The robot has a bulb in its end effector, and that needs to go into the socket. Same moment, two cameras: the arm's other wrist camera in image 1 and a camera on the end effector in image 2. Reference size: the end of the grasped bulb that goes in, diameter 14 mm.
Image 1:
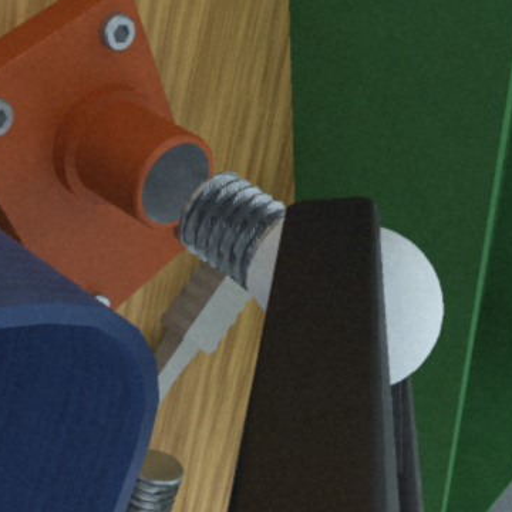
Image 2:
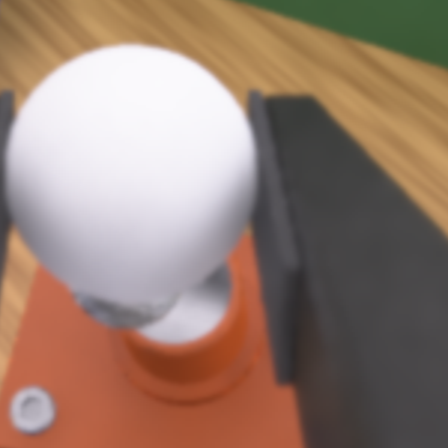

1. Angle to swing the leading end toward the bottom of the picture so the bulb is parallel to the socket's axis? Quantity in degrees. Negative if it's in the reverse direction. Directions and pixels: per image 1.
2
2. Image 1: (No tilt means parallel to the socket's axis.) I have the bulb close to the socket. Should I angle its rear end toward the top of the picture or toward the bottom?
Top
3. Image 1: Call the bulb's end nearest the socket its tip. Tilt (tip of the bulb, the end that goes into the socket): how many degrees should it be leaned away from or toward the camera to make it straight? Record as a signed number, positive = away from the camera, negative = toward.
8°
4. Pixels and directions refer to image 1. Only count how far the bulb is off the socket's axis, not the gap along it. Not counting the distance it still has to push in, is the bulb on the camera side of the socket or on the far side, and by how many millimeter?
On the camera side, 5 mm.
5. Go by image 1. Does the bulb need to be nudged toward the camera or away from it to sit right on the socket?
Away from it
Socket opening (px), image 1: [176, 183]
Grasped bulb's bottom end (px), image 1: [207, 209]
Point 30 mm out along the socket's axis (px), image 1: [314, 264]
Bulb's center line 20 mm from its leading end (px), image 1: [309, 275]
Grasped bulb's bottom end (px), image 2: [126, 272]
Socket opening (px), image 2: [174, 284]
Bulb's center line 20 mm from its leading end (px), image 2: [129, 208]
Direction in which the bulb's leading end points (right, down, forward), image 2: [-0.01, 0.52, 0.85]
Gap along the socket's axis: 12 mm
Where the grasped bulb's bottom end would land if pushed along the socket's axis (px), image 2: [138, 303]
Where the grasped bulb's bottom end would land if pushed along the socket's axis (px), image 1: [156, 178]
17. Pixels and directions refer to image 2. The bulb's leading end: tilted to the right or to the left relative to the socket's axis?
Left
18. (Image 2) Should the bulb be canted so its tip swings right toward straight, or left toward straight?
Right
